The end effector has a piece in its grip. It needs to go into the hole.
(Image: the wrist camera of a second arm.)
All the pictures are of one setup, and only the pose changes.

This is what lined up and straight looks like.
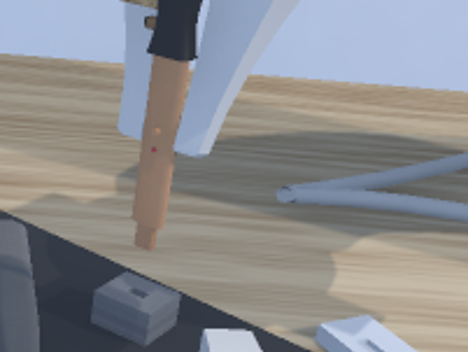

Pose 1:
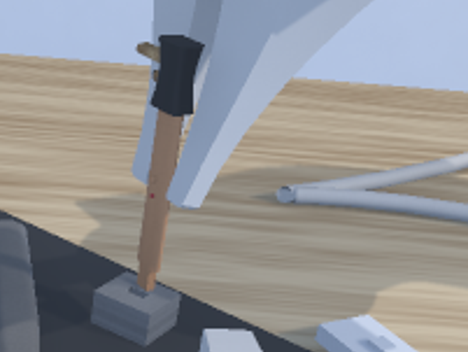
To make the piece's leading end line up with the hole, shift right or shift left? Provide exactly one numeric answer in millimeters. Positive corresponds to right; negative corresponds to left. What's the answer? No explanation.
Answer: -2

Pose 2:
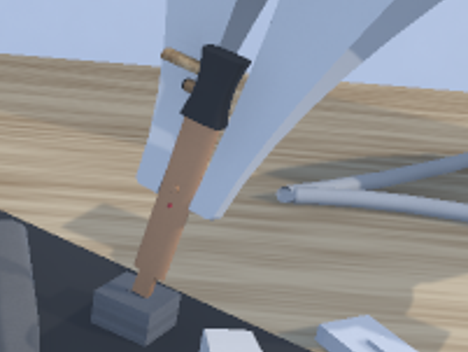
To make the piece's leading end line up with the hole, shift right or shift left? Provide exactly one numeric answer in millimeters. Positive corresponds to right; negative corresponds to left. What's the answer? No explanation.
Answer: -1

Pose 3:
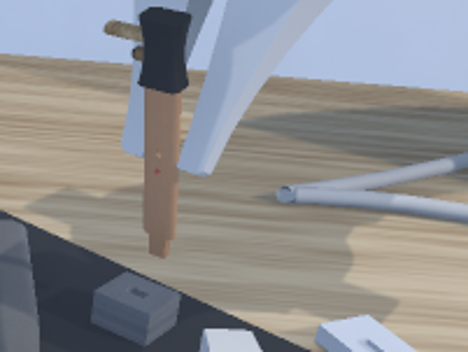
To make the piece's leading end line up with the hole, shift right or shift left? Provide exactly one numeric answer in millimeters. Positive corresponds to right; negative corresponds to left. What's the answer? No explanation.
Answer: -4

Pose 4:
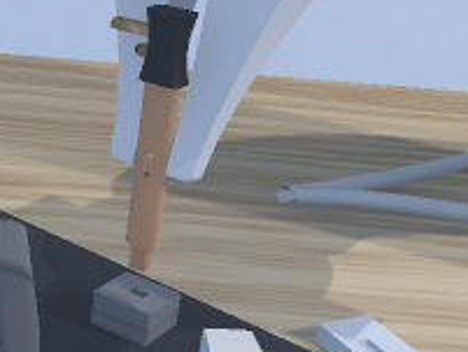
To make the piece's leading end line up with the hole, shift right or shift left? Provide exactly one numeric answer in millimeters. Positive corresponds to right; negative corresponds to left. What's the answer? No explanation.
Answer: 1
